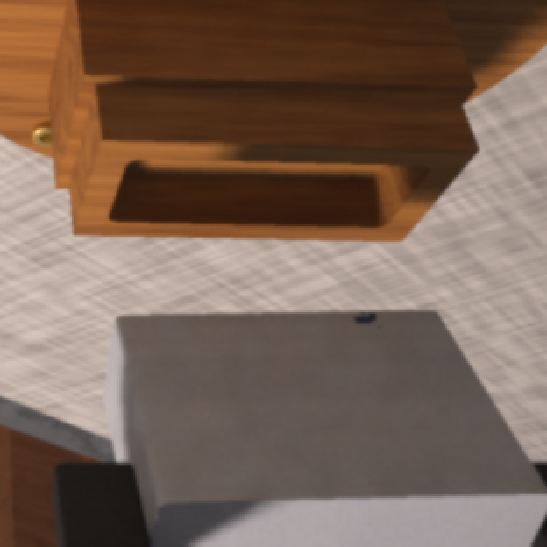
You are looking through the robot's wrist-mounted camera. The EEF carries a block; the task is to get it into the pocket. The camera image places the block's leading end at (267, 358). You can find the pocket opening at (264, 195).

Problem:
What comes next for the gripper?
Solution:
Tilt the block's back end 8 deg left and 20 deg farther from the camera, pivoting on its leading end. Shift the block 4.4 mm right. Then guide it straight in.

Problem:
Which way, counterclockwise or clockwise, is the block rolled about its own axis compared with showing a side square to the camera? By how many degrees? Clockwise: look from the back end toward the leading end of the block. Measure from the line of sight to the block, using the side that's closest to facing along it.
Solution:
clockwise, 25 deg
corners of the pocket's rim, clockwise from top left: (128, 158), (434, 166), (385, 228), (106, 222)
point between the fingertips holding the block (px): (311, 479)
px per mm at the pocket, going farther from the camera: 3.2

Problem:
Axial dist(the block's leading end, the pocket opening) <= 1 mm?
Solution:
no
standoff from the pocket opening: 25.6 mm
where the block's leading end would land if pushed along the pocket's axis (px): (235, 199)
